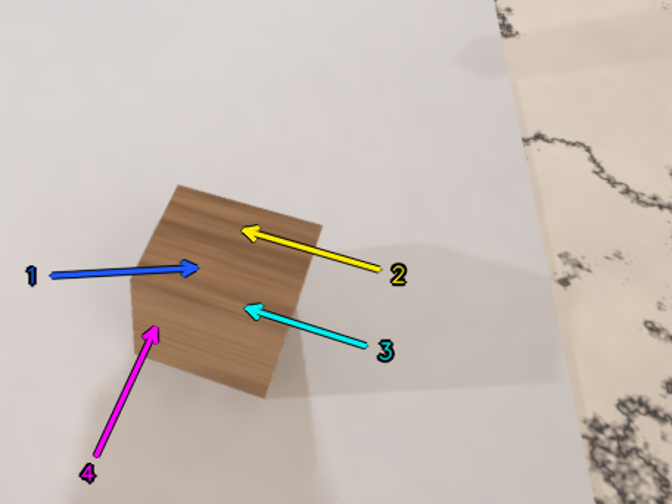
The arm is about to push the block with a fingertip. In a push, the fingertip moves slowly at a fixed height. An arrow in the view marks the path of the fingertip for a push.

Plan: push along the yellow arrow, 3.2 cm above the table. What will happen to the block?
It slides, and turns counterclockwise by about 35° (seen from above).

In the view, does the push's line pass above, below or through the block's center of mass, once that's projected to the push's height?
Above it

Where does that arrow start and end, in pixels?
From (378, 269) to (244, 230)
